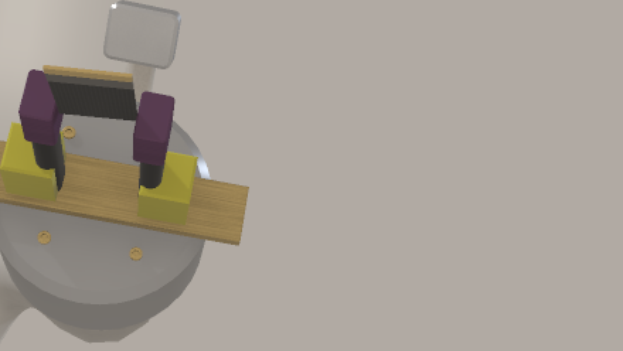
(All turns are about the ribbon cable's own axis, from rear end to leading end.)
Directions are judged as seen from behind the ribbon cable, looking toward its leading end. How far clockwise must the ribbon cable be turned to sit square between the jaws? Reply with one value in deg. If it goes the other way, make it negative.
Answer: -5
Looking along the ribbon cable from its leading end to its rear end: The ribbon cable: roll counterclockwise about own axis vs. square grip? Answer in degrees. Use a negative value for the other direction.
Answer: 5
